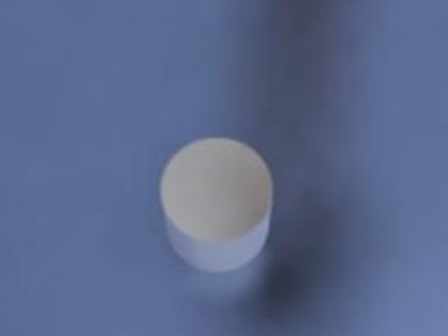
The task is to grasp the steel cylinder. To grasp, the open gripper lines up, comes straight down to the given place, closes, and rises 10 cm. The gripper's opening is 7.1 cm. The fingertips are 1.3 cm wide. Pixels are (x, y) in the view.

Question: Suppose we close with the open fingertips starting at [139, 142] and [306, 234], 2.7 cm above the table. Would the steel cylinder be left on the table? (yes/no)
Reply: no
